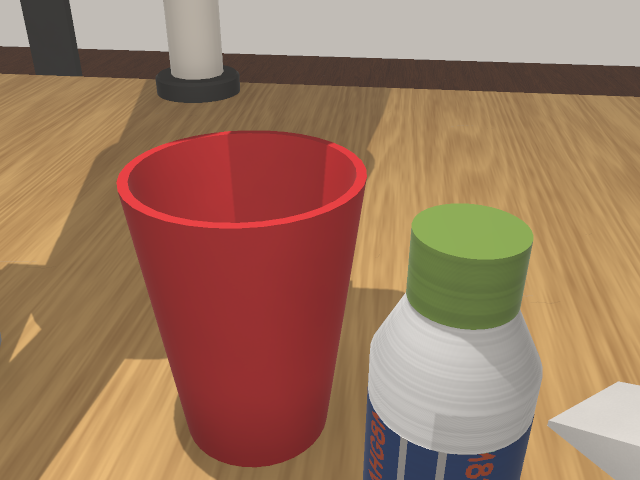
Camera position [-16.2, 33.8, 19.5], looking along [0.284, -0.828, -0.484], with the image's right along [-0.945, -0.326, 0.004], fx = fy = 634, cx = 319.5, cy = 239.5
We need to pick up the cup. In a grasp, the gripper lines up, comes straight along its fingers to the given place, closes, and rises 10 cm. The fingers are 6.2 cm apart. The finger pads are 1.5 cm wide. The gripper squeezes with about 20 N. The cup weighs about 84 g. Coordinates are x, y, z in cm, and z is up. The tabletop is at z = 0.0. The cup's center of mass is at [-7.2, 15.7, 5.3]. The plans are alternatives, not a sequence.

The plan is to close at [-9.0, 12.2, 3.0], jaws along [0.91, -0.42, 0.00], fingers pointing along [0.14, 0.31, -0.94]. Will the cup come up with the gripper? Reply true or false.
false

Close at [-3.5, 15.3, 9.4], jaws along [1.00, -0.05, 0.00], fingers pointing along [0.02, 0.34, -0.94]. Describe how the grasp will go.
It's held firmly, and lifts cleanly.

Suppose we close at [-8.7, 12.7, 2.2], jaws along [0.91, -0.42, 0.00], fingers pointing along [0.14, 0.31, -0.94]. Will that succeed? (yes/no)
no

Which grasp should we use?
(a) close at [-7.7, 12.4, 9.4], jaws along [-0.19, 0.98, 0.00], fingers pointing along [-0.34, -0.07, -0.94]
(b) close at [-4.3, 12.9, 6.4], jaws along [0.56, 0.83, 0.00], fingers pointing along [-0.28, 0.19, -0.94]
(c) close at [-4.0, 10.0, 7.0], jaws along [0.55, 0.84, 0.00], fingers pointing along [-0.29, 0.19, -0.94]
(a)
